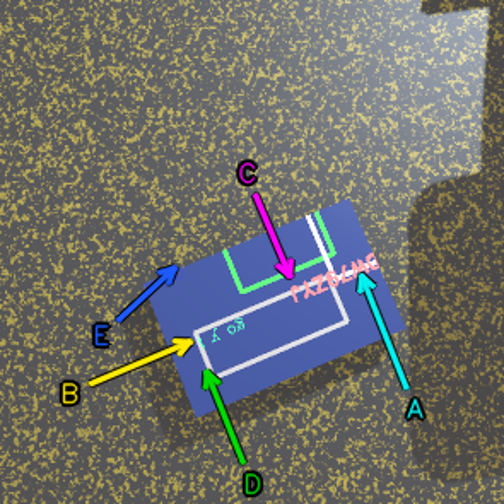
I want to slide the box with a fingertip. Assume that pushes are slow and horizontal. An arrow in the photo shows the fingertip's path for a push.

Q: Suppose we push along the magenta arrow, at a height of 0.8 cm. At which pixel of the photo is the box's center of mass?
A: (273, 306)

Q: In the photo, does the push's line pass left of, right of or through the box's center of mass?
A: Right of it

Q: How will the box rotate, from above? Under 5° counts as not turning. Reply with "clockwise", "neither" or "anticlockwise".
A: clockwise
